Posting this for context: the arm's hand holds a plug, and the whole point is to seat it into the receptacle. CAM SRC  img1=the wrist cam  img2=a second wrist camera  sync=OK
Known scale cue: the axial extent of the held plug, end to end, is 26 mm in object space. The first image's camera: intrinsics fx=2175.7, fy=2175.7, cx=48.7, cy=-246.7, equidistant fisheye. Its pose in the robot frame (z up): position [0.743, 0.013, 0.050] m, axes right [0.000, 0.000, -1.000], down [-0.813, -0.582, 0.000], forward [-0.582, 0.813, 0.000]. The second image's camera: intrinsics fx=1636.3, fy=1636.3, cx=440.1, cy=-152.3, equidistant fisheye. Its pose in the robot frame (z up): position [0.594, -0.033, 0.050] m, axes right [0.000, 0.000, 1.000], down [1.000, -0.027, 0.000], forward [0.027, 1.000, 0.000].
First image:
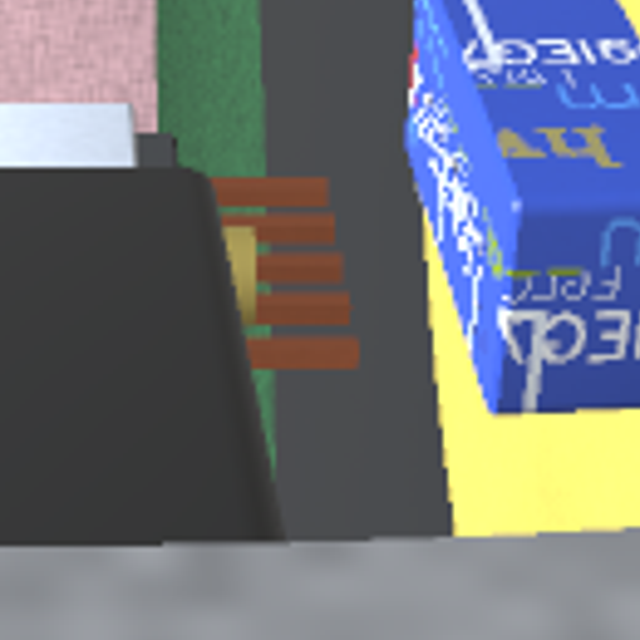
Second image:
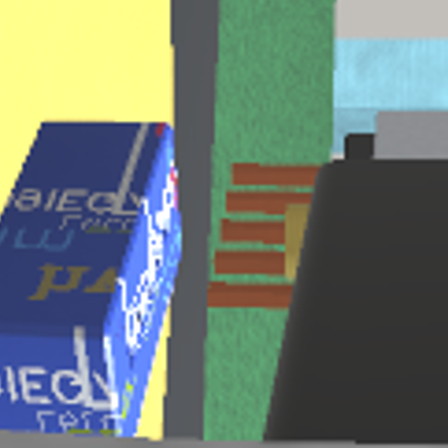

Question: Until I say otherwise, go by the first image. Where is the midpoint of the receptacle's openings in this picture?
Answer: (452, 171)
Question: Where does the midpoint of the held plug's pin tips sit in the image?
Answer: (341, 268)
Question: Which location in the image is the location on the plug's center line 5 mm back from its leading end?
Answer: (266, 268)
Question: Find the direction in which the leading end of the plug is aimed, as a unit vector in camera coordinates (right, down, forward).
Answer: [1.00, 0.02, -0.01]
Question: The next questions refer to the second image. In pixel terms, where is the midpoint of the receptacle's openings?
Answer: (149, 285)
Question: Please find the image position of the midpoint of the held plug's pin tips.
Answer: (220, 230)
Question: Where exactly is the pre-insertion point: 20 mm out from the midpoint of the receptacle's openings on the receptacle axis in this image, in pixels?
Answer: (366, 289)
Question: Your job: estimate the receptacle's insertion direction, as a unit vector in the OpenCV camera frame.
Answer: [-1.00, 0.00, 0.00]
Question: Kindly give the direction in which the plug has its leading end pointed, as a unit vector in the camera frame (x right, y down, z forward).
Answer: [-1.00, -0.01, -0.02]
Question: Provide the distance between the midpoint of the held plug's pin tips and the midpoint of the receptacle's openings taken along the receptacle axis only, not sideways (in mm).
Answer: 7
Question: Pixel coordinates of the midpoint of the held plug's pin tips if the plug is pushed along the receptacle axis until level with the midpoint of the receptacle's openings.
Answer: (141, 228)
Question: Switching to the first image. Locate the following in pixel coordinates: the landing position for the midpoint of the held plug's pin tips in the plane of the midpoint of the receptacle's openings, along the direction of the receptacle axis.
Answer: (446, 265)
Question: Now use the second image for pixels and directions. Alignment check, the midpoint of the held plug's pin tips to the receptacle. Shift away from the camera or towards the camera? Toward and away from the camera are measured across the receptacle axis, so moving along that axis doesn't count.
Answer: Away
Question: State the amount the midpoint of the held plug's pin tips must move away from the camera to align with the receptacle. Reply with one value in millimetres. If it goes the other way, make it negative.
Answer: +5
